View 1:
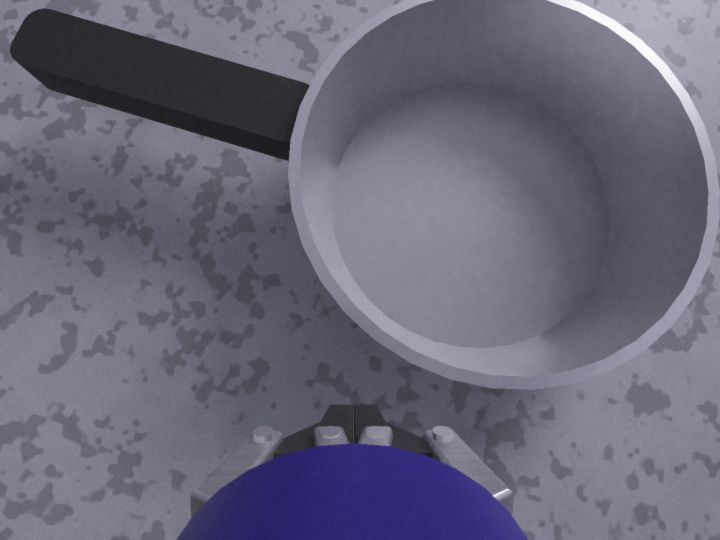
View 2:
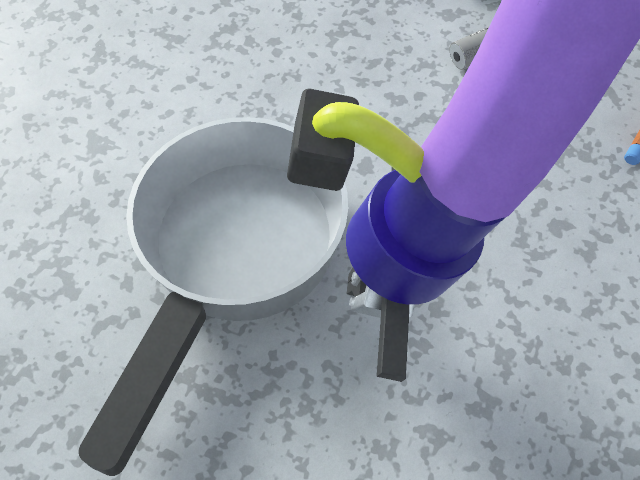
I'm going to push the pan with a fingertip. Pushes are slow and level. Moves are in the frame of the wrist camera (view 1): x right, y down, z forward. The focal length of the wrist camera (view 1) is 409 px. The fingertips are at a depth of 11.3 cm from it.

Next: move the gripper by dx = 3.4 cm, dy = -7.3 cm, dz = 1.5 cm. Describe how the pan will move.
It slides along with almost no turn.

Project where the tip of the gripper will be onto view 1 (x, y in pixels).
(463, 191)

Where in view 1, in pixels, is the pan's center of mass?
(458, 191)

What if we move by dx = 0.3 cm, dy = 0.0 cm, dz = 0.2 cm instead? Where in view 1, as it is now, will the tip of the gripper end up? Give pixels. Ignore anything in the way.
(365, 440)
